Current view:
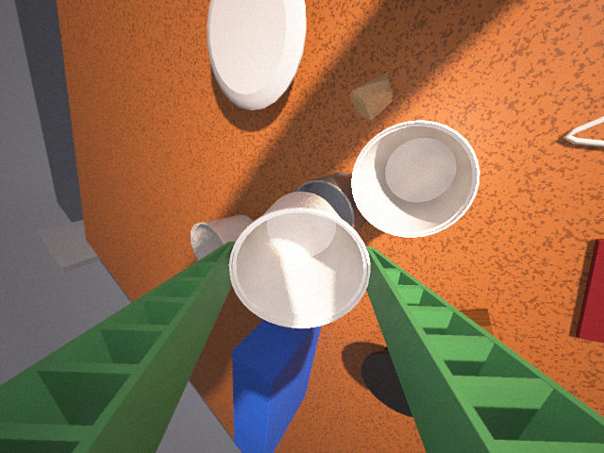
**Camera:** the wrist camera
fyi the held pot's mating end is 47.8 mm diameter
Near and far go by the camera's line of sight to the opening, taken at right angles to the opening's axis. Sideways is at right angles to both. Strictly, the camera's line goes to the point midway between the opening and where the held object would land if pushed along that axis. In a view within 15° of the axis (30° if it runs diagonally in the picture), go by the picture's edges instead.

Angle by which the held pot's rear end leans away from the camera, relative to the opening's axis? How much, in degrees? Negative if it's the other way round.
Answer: -25
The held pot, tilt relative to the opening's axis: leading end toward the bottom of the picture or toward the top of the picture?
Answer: up
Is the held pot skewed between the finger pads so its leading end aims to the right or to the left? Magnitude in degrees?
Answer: 0°
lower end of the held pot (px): (301, 226)
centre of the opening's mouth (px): (319, 217)
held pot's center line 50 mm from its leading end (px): (299, 268)
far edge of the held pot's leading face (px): (275, 248)
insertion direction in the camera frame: [0.52, -0.31, 0.79]
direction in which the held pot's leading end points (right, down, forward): [0.01, -0.38, 0.93]
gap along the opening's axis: 22.6 mm
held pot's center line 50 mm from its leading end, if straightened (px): (247, 259)
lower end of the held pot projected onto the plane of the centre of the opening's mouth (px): (317, 217)
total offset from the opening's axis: 1.5 mm
